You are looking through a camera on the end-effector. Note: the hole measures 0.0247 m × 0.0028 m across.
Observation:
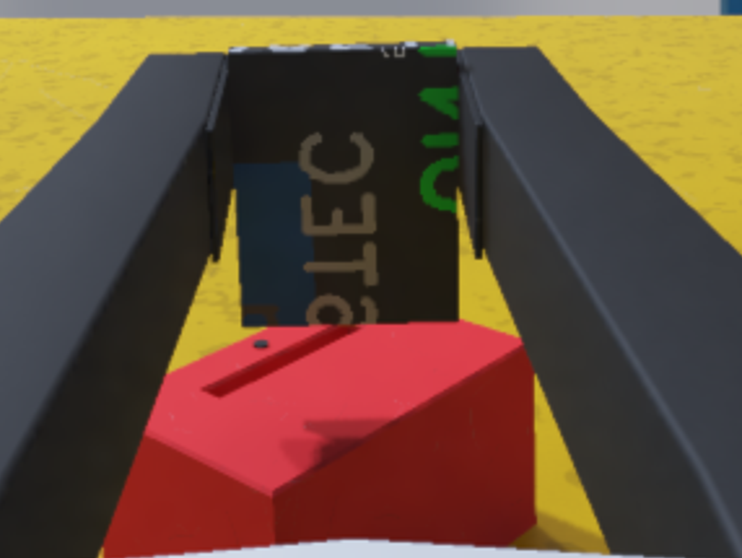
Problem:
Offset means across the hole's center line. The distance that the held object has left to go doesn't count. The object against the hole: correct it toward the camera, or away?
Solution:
away
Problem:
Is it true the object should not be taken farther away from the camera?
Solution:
No
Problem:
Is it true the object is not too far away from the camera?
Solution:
Yes
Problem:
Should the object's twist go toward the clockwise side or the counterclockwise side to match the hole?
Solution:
counterclockwise
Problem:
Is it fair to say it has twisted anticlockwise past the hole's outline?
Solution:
No
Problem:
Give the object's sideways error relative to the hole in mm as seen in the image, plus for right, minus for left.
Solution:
+7.4 mm
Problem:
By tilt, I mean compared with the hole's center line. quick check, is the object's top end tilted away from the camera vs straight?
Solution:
no
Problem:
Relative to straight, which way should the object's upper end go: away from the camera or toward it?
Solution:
Its upper end should go away from the camera.
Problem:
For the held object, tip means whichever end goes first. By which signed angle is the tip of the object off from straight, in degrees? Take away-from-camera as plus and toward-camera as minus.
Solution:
+6°
